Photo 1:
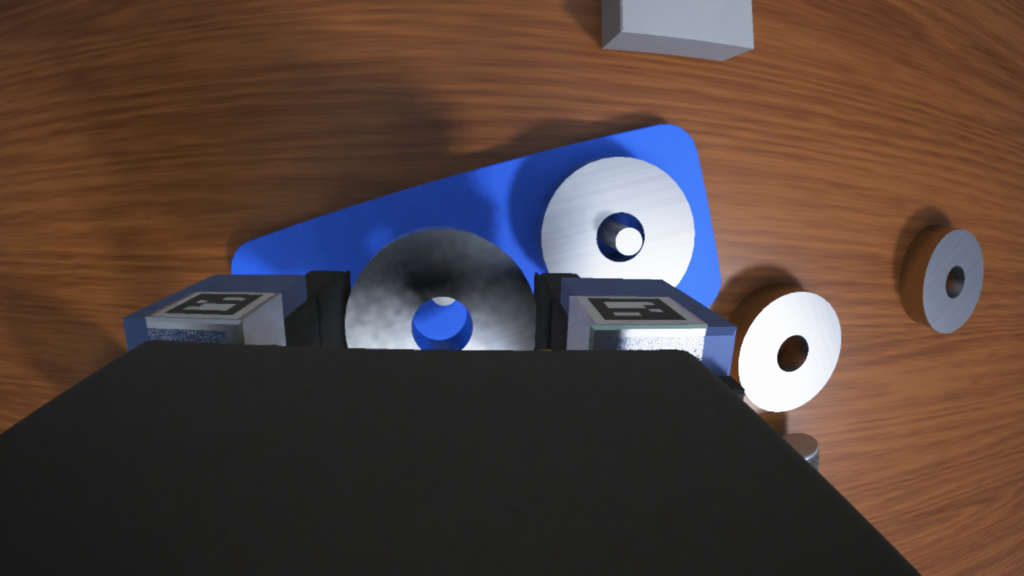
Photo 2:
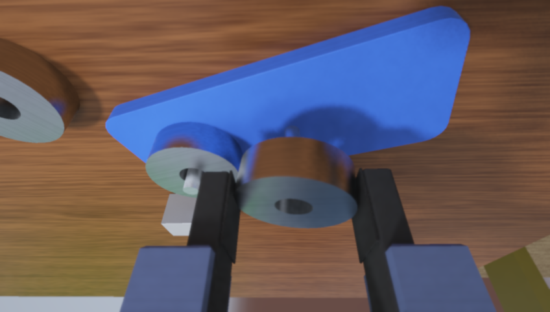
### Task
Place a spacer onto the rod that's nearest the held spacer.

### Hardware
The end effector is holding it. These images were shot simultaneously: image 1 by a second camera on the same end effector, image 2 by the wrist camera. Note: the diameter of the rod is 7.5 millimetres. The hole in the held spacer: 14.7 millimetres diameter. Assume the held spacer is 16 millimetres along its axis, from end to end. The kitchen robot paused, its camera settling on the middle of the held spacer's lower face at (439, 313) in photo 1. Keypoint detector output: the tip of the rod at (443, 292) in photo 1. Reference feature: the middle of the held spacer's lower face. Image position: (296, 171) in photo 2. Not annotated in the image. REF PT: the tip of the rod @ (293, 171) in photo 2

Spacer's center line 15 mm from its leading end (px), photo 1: (442, 326)
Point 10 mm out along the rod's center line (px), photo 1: (441, 301)
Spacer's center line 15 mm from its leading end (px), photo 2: (293, 205)
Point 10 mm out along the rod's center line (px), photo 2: (294, 192)
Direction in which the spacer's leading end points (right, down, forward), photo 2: [0.12, -0.82, 0.55]
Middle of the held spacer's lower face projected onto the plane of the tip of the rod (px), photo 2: (296, 165)
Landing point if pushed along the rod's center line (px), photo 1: (440, 310)
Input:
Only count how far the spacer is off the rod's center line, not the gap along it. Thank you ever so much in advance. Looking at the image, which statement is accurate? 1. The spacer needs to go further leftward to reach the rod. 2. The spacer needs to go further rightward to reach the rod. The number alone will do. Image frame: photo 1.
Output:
2
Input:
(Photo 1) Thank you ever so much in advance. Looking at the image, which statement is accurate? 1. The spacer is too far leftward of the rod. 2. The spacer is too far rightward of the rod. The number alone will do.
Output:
1
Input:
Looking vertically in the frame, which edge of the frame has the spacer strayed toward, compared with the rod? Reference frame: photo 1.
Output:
The bottom edge
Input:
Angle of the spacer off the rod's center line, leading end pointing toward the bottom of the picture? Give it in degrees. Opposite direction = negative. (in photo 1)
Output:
3
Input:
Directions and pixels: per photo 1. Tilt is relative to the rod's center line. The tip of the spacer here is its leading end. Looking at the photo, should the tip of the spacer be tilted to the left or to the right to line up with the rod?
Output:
To the right.
